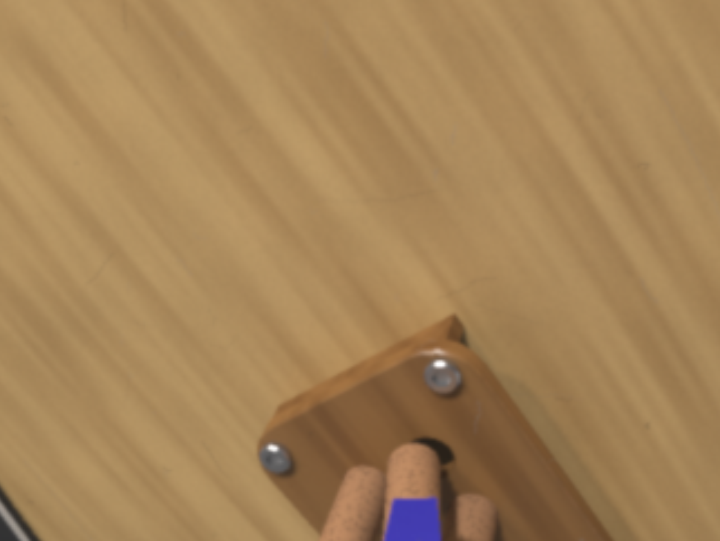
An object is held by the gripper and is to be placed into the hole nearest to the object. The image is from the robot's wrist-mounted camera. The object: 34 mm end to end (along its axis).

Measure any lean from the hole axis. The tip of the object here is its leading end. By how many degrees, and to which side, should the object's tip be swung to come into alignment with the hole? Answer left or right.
9 degrees, right
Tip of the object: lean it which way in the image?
Right
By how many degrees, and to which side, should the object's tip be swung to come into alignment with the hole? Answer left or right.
9 degrees, right
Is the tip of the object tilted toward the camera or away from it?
away
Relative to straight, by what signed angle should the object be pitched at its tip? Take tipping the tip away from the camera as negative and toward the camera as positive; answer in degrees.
+8°
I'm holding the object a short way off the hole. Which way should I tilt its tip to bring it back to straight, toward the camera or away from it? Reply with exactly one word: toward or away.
toward
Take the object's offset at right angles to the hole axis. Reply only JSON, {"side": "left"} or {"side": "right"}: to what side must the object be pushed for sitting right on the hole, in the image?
{"side": "right"}
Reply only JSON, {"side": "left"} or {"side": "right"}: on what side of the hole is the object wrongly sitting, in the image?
{"side": "left"}
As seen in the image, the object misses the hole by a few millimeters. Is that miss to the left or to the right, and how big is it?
To the left, 2 mm
